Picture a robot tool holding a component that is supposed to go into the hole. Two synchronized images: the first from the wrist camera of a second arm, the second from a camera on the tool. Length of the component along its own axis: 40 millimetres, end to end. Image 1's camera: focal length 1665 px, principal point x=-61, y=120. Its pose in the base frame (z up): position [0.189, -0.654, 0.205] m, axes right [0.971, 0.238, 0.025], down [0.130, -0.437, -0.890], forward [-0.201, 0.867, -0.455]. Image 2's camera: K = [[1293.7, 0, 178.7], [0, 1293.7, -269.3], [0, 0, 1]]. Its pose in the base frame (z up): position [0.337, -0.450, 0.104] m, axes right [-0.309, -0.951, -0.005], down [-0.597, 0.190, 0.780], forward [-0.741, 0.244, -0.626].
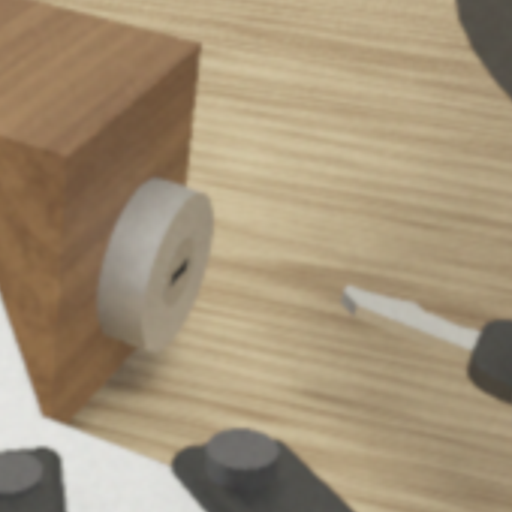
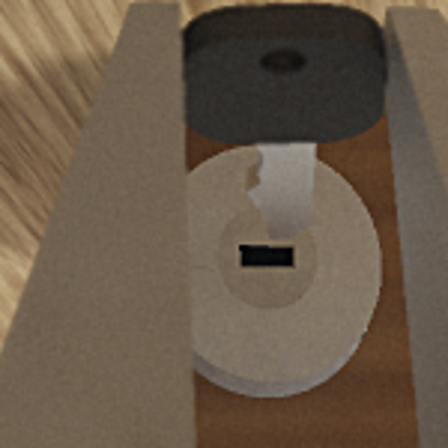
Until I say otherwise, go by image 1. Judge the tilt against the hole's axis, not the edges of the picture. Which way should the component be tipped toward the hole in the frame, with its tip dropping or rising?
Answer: dropping
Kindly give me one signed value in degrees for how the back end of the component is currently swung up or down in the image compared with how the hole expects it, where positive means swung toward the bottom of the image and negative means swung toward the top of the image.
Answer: +3.9°
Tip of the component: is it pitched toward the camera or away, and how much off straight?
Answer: Toward, 5.7°
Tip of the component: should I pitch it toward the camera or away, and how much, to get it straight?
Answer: Away, 5.7°
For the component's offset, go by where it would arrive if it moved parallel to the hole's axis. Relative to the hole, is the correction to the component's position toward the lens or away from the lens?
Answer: Away from the lens
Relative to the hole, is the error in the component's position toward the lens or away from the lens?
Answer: Toward the lens
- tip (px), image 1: x=344, y=294
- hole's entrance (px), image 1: x=179, y=272
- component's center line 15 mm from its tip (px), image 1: x=434, y=329
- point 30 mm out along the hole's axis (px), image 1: x=347, y=328
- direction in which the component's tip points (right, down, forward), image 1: [-0.86, -0.34, 0.37]
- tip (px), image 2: x=277, y=227
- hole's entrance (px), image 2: x=267, y=256
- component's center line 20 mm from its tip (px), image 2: x=279, y=135
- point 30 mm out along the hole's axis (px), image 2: x=283, y=169
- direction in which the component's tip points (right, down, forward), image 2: [0.04, 0.71, 0.70]
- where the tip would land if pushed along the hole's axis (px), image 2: x=262, y=303
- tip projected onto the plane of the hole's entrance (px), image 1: x=183, y=242
